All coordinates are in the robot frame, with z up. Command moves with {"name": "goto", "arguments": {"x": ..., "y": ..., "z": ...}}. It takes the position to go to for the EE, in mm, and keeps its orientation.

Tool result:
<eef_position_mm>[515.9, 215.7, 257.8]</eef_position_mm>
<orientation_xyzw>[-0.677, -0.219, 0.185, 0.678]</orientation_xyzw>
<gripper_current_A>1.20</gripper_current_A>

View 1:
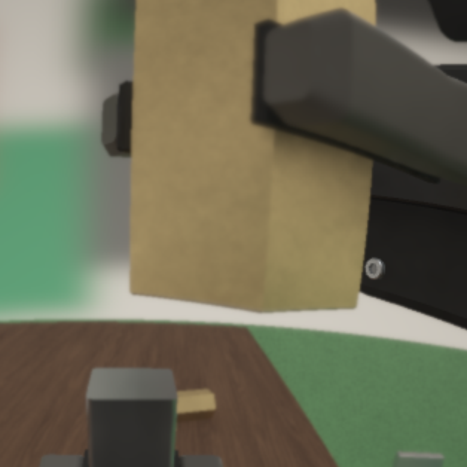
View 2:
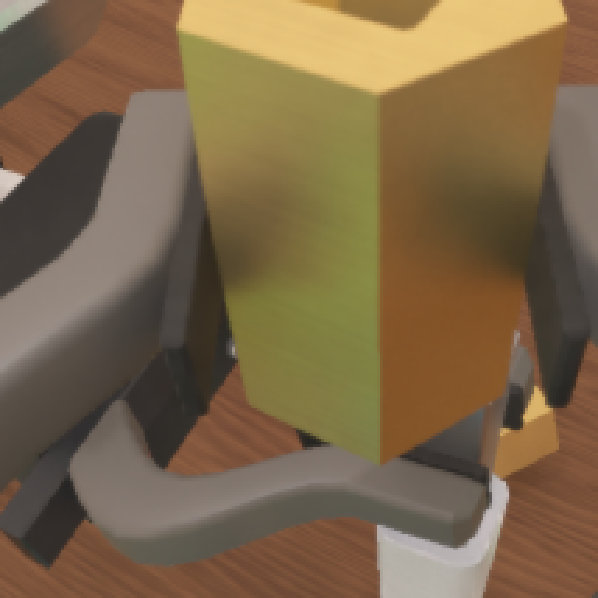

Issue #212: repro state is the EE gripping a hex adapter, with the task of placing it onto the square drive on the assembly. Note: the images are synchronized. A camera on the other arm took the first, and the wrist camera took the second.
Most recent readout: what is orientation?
[-0.677, -0.219, 0.185, 0.678]
